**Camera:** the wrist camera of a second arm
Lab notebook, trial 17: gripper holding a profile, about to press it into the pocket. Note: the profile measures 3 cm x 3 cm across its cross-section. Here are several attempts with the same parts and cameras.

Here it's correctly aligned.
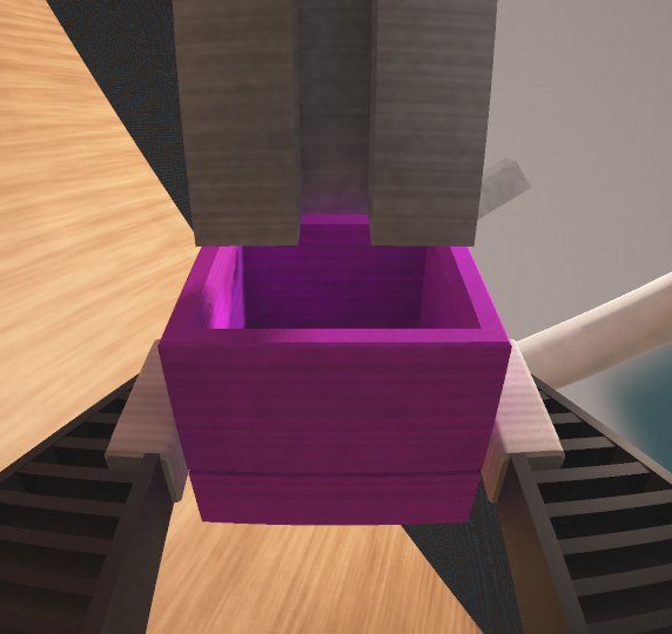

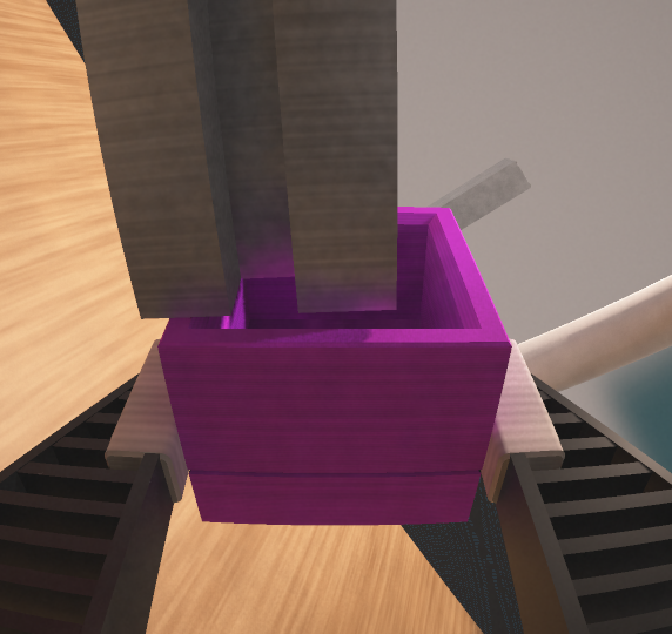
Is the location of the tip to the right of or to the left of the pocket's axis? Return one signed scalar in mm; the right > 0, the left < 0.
-8.0

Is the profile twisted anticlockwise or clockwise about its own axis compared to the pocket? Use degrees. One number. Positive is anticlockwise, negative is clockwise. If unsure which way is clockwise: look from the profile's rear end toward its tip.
0

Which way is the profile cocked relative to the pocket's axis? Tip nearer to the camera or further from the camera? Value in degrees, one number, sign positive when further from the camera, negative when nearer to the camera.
0
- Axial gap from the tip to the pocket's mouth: 1.0 mm

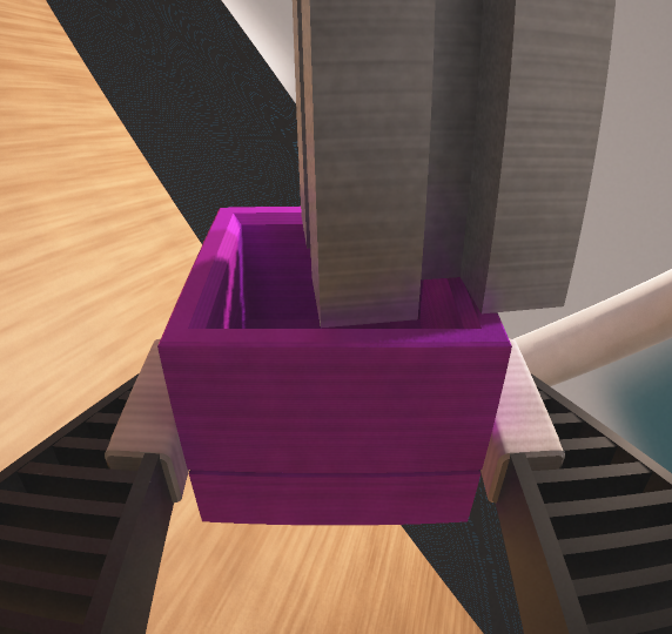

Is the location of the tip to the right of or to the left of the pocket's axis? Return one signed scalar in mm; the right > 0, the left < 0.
11.5

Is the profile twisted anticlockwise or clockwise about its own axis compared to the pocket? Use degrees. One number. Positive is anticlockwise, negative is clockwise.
7

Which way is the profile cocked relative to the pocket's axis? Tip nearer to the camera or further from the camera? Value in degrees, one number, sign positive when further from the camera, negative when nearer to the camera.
2
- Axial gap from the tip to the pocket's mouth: 0.9 mm

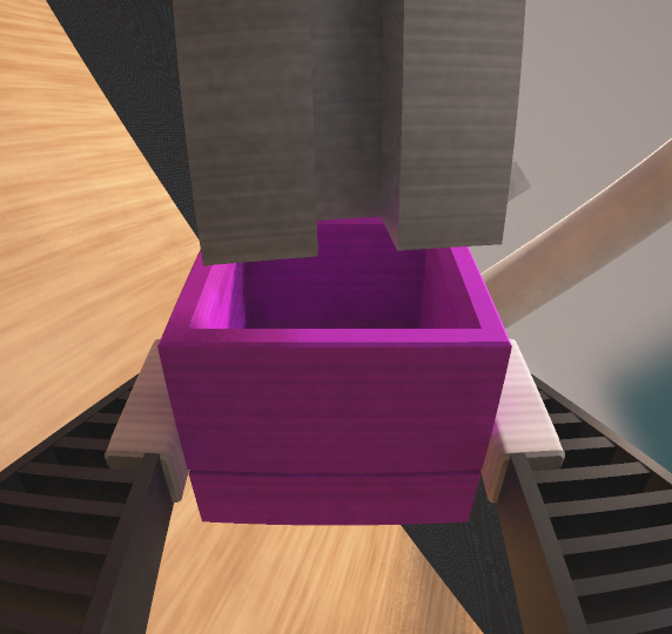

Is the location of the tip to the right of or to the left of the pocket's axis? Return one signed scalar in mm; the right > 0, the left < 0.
0.3

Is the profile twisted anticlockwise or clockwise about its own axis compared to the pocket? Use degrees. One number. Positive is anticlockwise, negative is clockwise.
7

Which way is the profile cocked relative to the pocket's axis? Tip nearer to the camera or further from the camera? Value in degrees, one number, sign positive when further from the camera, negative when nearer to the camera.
1
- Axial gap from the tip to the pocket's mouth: 11.1 mm

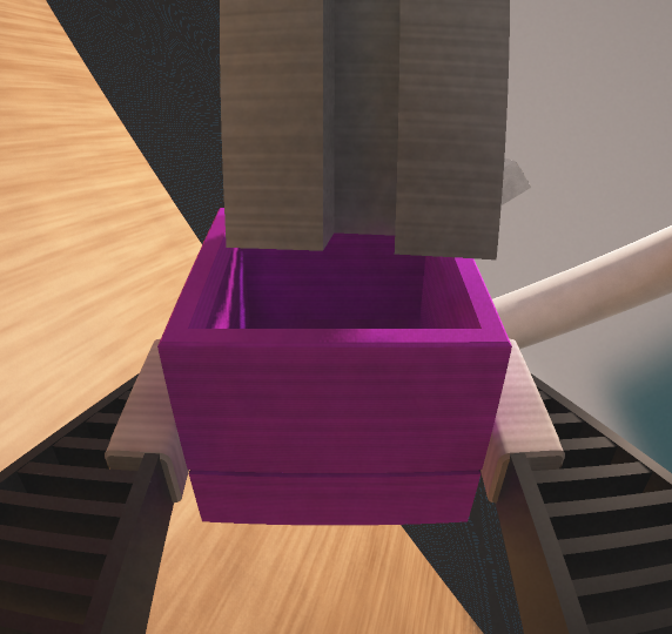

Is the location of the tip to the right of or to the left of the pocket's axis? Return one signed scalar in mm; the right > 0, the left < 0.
4.7

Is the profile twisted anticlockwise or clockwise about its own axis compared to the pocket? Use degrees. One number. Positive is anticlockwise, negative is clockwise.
-8

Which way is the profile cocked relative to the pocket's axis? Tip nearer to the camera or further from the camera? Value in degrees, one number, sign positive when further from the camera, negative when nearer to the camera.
-11
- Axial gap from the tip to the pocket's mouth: 5.2 mm
